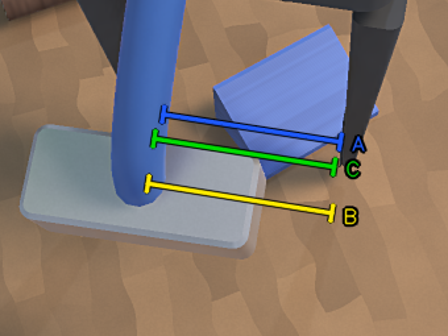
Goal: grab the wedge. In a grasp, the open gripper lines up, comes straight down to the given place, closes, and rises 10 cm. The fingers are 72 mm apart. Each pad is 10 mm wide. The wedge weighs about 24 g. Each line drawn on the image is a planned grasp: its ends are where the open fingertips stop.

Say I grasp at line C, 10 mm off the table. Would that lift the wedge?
No
